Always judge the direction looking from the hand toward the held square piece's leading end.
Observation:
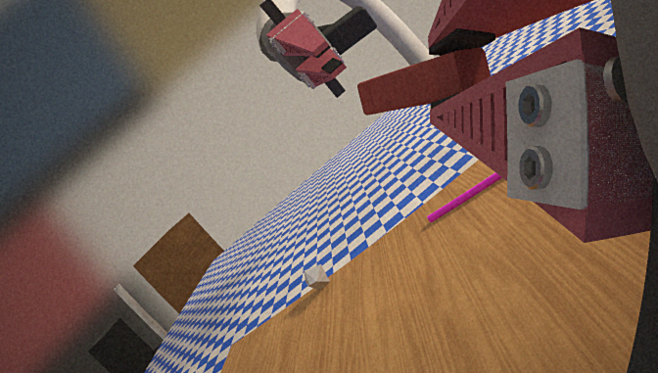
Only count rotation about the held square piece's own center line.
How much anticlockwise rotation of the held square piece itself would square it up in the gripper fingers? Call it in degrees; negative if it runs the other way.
-15.6
